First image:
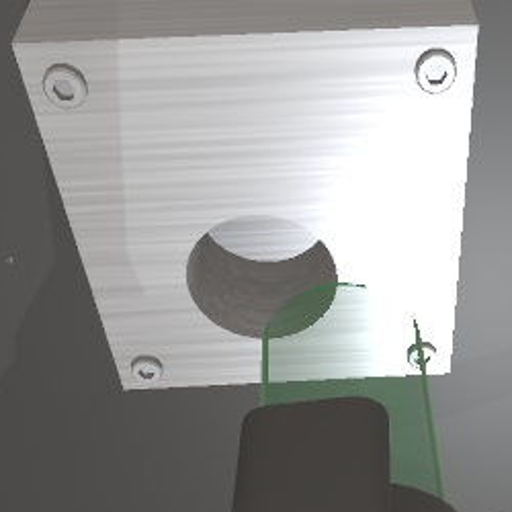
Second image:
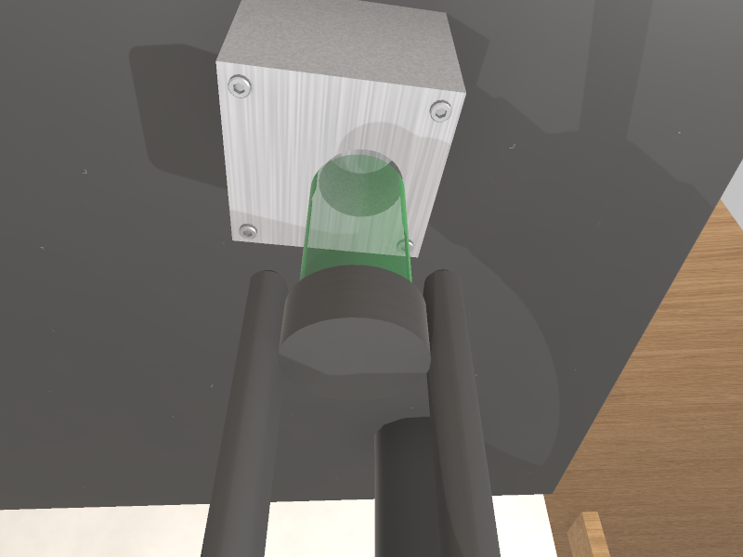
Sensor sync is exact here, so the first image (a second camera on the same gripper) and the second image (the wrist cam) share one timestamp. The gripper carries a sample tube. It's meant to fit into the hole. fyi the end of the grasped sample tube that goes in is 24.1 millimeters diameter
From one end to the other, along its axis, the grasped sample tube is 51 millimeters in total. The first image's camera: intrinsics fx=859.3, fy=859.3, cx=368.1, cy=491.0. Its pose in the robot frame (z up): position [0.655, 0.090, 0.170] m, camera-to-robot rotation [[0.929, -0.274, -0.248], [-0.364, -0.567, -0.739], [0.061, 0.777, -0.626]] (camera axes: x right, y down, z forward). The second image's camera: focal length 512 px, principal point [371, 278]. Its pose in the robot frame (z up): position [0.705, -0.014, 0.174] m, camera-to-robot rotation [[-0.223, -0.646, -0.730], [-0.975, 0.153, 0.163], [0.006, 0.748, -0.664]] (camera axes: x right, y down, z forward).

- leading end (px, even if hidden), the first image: [341, 343]
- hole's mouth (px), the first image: [262, 281]
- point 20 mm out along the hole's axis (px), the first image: [260, 362]
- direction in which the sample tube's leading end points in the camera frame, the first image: [-0.06, -0.78, 0.63]
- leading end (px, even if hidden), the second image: [357, 191]
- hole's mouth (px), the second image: [360, 185]
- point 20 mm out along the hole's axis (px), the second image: [360, 230]
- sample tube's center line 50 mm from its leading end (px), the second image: [354, 358]
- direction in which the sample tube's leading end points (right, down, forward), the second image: [-0.01, -0.75, 0.66]
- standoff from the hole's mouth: 19 mm
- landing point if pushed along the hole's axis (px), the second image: [358, 148]
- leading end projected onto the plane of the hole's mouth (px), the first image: [337, 266]
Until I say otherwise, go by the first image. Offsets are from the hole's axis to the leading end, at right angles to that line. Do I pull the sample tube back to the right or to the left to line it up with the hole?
left
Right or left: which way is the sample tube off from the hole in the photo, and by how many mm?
Right, 12 mm
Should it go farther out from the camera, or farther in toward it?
Farther out from the camera, 3 mm.
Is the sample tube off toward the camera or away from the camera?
toward the camera
